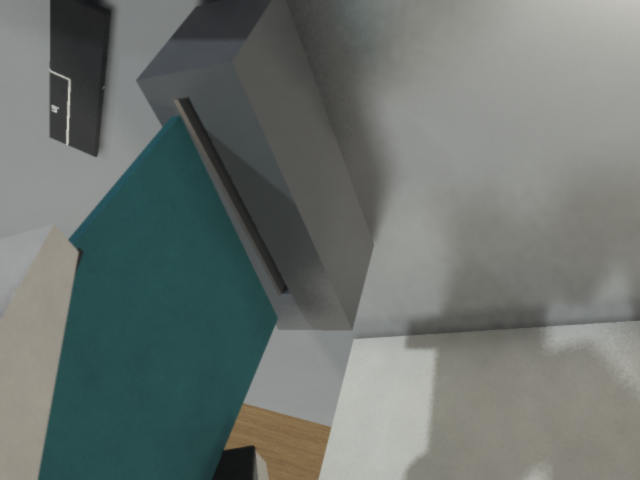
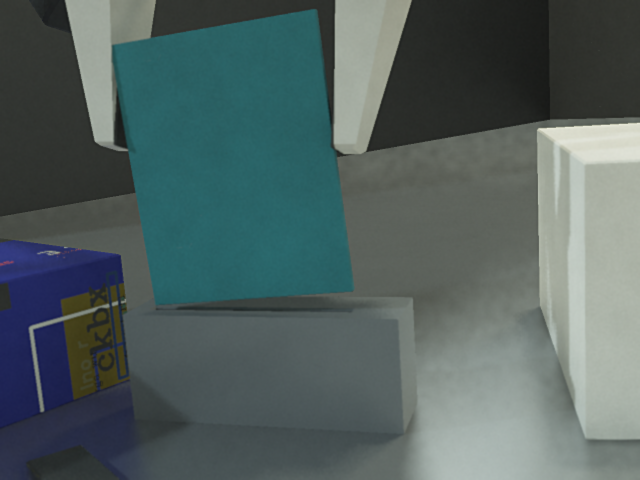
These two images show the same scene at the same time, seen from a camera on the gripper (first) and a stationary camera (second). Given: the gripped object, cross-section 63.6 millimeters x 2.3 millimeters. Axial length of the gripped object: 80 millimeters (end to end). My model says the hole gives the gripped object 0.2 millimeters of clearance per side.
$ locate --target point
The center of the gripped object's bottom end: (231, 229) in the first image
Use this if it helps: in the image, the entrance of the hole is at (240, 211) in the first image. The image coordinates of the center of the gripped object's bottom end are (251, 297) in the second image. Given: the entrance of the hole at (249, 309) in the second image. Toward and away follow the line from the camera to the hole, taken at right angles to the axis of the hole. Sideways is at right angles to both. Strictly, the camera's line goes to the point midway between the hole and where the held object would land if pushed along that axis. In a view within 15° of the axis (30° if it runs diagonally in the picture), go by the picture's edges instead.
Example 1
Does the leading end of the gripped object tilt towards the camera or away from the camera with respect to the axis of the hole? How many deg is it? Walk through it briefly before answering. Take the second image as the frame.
If it were straight, the gripped object would be seen about 76° from end-on
It's seen about 78° from end-on
Its tail end leans 78 - 76 = 2° away from the camera, so its leading end points towards the camera
Final answer: 2° towards
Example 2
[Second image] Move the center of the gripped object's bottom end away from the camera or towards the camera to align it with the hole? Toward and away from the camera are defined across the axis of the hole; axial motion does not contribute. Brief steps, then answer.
The second image: leading end at (251, 297), hole at (249, 309)
The first image: leading end at (231, 229), hole at (240, 211)
Let g be the gap along the axis, d the offset away from the second image's camera, and s the offset to the right in the second image
s ≈ 1.1 mm
In the second image it looks 3.2 mm out along the axis: 0.97 g + 0.26 d = 3.2
In the first image it looks 5.0 mm out along the axis: 0.75 g - 0.59 d + 0.29 s = 5.0
Solving: g = 4.0 mm, d = -2.8 mm
Final answer: Away
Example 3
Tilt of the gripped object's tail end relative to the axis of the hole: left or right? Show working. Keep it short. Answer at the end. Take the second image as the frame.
Leading end at (251, 297)
50 mm back along its center line: (225, 131)
If it were straight, that would be at (237, 130)
The difference has a component of 11.8 px left
At about 3.47 px/mm, that's 11.8 / 3.47 = 3.4 mm
Its tail end leans asin(3.4 / 50) = 4° that way, so its leading end points right
Final answer: Left
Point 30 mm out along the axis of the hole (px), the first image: (195, 305)
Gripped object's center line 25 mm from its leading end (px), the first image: (189, 302)
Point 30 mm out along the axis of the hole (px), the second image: (240, 211)
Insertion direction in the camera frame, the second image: [0.07, 0.98, 0.19]
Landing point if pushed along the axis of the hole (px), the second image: (252, 311)
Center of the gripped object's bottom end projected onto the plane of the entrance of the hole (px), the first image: (236, 217)
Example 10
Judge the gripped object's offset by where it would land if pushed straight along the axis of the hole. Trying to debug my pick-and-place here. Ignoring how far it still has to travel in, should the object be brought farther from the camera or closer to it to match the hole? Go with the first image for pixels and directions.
Closer
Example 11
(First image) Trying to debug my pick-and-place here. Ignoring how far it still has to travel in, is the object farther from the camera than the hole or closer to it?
Farther
